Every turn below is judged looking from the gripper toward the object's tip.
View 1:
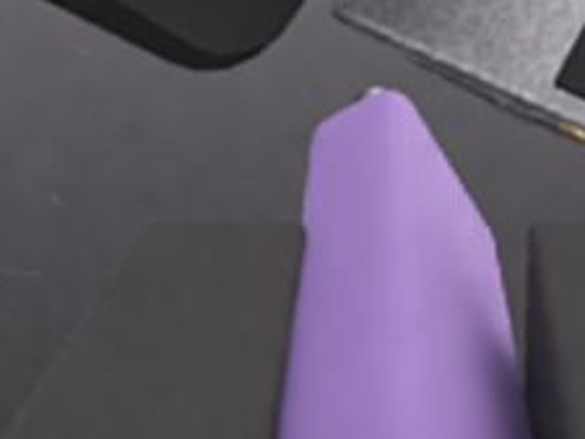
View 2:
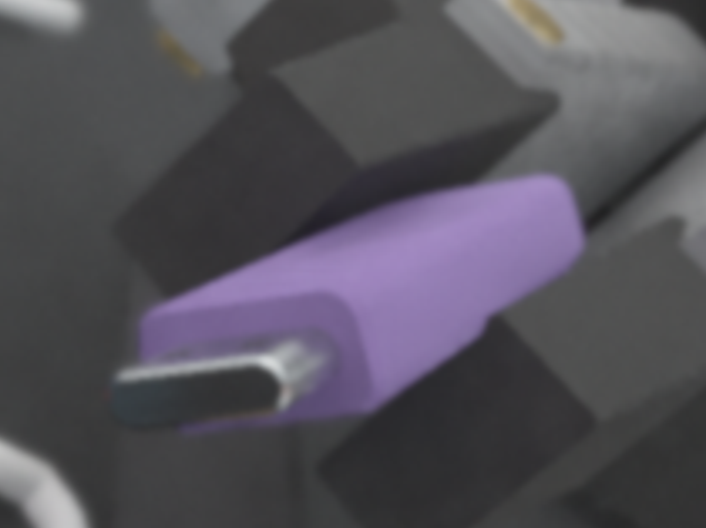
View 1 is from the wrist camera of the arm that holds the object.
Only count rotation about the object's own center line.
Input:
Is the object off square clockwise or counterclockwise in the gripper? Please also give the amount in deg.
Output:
31 degrees counterclockwise
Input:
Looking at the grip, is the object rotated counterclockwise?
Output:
yes
